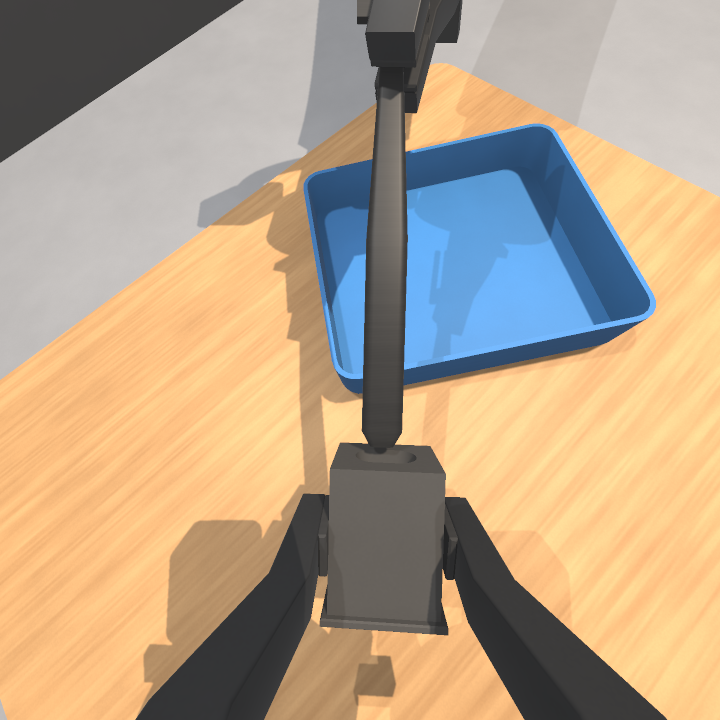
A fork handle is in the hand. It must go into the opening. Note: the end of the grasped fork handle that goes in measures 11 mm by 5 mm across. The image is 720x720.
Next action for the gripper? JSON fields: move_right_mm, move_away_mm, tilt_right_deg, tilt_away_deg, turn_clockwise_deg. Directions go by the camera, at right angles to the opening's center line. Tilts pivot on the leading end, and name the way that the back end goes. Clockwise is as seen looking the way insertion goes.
{"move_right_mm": 1.3, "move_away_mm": -0.9, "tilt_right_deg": 0, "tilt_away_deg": 0, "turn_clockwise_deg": 0}
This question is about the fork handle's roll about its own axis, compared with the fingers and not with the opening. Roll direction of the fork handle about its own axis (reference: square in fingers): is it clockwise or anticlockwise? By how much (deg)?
Anticlockwise, 9.0°
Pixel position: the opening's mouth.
(385, 456)
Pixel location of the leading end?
(381, 445)
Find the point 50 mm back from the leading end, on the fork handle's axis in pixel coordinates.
(386, 260)
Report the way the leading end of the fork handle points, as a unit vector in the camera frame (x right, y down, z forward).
[-0.02, 1.00, 0.04]
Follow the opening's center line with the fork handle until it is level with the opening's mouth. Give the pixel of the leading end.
(381, 454)
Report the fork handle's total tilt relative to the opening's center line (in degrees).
0.4°
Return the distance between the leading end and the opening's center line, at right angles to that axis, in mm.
1.6 mm
